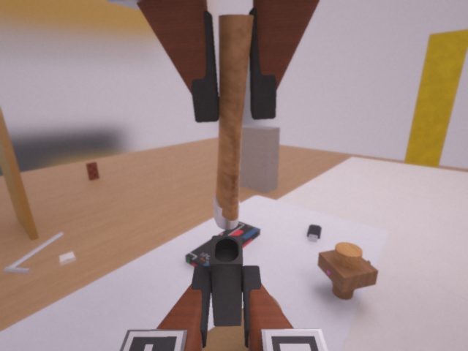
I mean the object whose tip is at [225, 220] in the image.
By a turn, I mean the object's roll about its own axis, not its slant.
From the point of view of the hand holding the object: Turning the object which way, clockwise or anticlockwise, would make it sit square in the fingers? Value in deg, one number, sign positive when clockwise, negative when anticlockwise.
19
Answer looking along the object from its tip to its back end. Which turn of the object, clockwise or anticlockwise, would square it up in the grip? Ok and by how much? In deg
19° anticlockwise
